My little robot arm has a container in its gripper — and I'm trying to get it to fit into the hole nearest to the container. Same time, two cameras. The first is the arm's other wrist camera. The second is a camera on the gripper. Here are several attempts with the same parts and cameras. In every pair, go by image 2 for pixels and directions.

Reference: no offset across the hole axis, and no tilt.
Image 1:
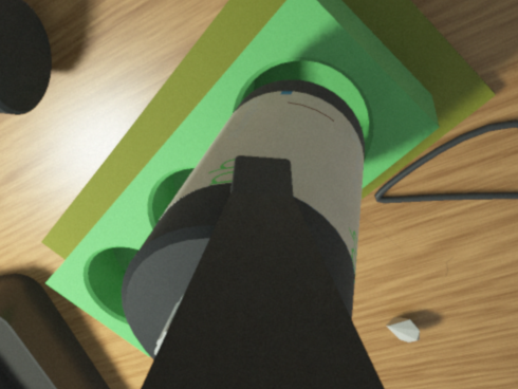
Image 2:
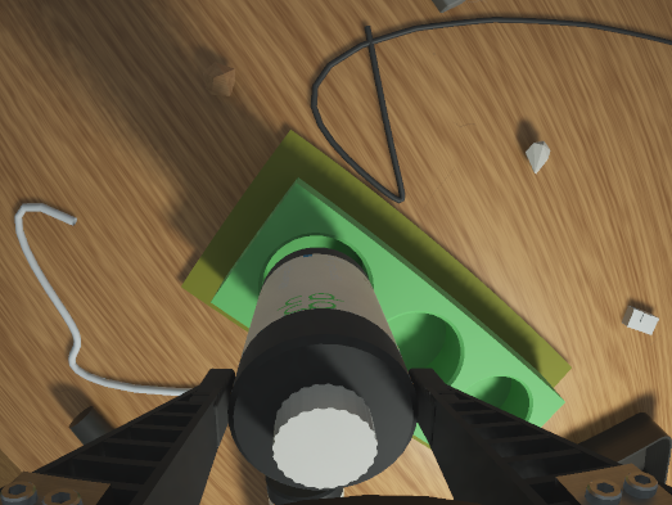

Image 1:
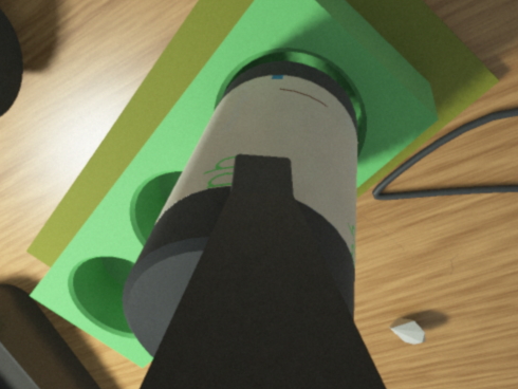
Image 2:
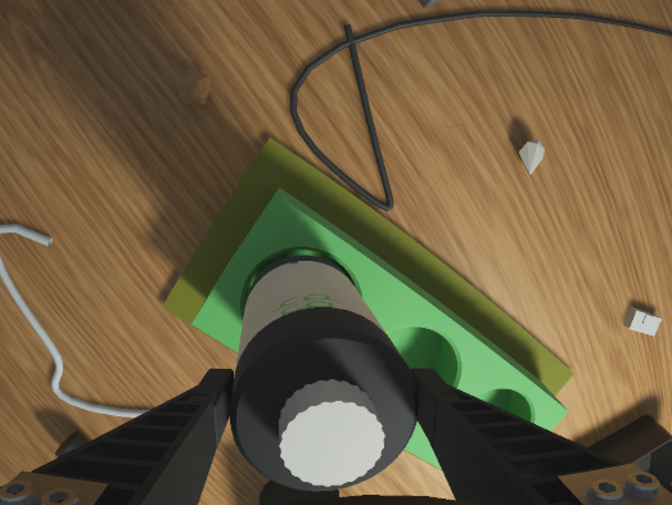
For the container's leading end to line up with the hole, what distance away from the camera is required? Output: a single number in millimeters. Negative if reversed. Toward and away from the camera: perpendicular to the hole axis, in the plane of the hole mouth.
-0.5
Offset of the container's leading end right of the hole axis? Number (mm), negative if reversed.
0.0
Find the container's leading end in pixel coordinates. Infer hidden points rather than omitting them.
[301, 309]
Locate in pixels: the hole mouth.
[301, 307]
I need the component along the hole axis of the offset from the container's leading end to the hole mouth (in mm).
2.0 mm
